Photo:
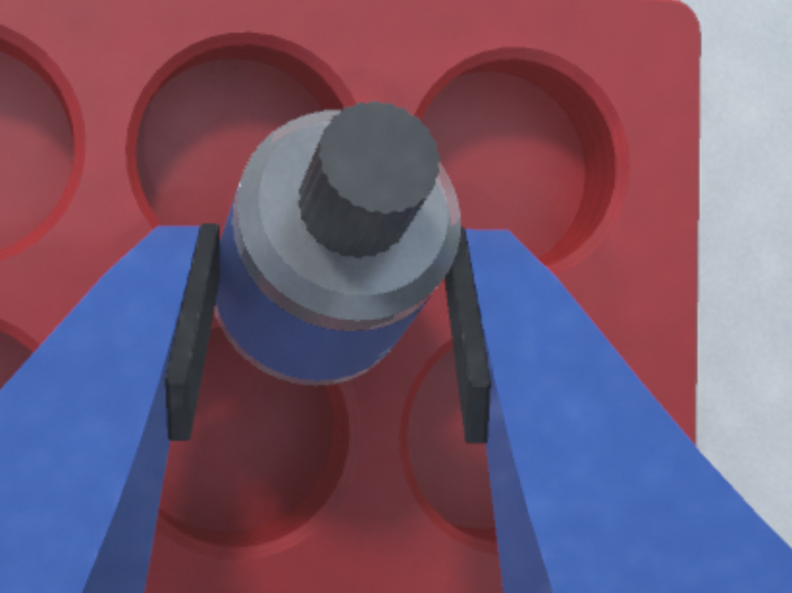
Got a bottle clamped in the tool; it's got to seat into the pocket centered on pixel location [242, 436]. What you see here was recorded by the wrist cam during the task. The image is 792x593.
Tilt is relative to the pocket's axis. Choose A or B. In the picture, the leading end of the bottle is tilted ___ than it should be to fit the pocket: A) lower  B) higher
A
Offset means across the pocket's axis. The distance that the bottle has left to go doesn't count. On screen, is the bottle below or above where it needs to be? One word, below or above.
above
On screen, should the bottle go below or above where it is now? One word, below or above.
below
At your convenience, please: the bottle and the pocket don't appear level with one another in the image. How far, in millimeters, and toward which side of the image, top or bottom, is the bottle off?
Toward the top, 17.7 mm
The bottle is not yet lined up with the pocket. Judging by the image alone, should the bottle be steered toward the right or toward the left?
Toward the left
